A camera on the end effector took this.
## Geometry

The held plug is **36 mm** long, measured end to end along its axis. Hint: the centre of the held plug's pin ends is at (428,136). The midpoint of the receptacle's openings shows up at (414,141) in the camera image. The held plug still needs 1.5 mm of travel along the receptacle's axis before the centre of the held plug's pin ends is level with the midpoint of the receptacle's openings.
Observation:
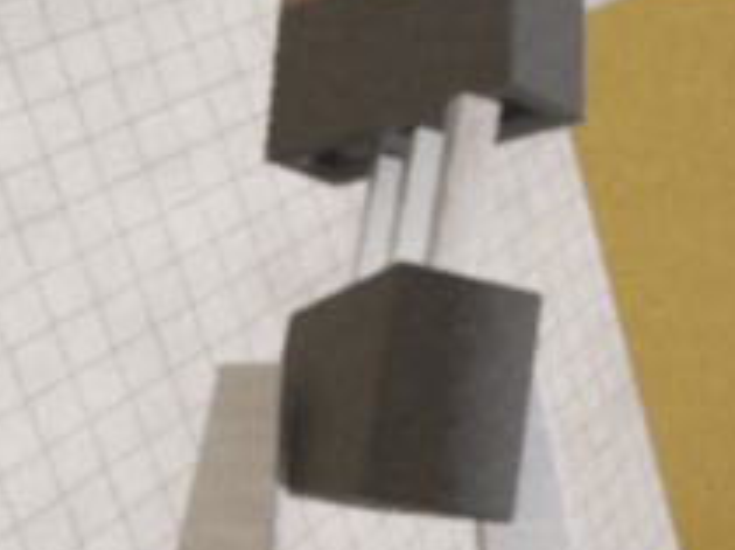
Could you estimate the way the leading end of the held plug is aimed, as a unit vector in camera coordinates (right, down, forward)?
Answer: [0.16, -0.93, 0.32]
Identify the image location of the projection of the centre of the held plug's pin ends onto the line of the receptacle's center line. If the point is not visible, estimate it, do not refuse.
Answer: (414,154)
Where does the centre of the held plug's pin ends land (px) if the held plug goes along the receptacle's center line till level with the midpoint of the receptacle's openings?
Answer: (429,122)
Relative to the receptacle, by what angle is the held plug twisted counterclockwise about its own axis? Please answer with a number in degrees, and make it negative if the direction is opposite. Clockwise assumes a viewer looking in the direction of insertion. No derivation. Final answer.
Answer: +27
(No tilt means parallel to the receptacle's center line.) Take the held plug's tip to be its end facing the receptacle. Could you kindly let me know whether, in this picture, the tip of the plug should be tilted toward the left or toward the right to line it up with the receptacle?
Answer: The tip should be tilted toward the left.
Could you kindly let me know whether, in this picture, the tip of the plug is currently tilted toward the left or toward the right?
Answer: The tip is tilted toward the right.
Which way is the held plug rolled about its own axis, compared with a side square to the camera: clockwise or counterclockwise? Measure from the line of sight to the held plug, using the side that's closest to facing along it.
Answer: clockwise
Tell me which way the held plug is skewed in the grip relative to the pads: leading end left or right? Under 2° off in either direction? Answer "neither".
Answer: right
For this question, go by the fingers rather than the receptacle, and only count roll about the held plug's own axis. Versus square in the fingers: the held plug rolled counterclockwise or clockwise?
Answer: clockwise
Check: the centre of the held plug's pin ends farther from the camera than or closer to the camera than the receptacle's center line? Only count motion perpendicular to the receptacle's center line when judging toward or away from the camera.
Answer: closer
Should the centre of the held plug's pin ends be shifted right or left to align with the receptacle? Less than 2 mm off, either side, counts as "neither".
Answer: neither
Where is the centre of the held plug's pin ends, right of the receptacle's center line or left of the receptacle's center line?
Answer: right
